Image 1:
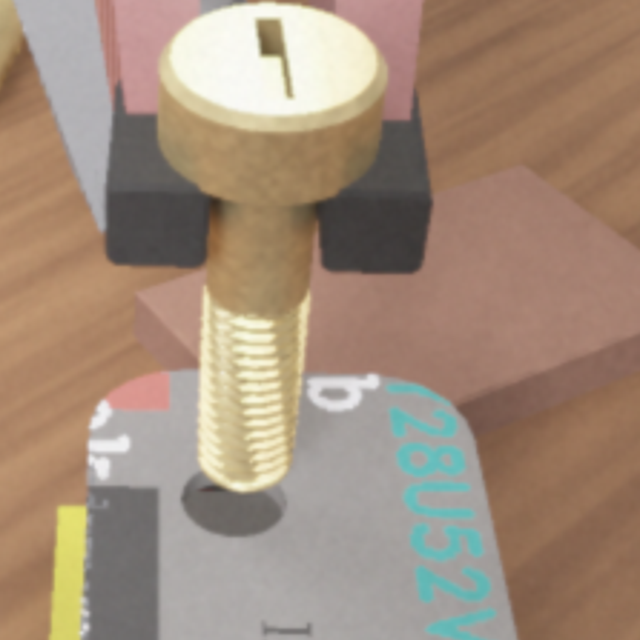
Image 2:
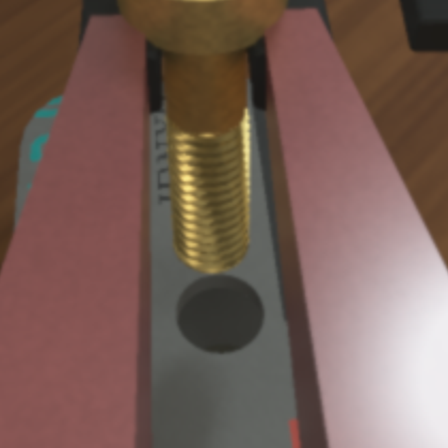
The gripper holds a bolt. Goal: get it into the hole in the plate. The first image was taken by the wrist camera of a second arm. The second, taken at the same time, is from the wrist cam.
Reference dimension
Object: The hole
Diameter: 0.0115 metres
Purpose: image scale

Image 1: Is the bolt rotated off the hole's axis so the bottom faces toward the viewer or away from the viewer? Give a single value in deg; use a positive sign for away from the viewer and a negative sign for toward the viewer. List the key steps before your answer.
Bottom at (245, 459)
30 mm back along its center line: (261, 227)
If it were straight, that would be at (267, 218)
The difference has a component of 9.0 px toward the viewer
At about 6.21 px/mm, that's 9.0 / 6.21 = 1.4 mm
Its rear end leans asin(1.4 / 30) = 3° that way, so its bottom points away from the viewer
So: 3
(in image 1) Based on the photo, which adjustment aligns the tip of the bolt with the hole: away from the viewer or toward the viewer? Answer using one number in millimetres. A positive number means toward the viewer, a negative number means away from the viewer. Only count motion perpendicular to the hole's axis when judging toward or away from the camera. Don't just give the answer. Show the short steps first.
Image 1: bottom at (245, 459), hole at (233, 499)
Image 2: bottom at (211, 243), hole at (219, 312)
Let g be the gap along the axis, d the offset away from image 1's camera, and s the offset to the right in image 1
s ≈ 0.8 mm
In image 1 it looks 4.2 mm out along the axis: 0.72 g + 0.69 d = 4.2
In image 2 it looks 8.1 mm out along the axis: 0.57 g - 0.82 d + 0.05 s = 8.1
Solving: g = 9.2 mm, d = -3.5 mm
So: -3.5
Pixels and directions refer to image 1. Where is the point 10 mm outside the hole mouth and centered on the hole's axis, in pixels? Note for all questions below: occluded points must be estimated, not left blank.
(239, 431)
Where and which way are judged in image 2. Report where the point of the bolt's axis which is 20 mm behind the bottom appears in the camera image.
(207, 127)
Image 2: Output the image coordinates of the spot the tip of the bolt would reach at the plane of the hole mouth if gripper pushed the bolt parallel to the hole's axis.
(213, 289)
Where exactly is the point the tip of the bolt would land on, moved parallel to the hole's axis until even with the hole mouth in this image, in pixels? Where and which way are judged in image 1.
(239, 522)
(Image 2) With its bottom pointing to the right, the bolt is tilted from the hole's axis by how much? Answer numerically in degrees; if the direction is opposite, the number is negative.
-1
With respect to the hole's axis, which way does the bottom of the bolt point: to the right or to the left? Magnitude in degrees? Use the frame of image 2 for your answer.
left, 1°
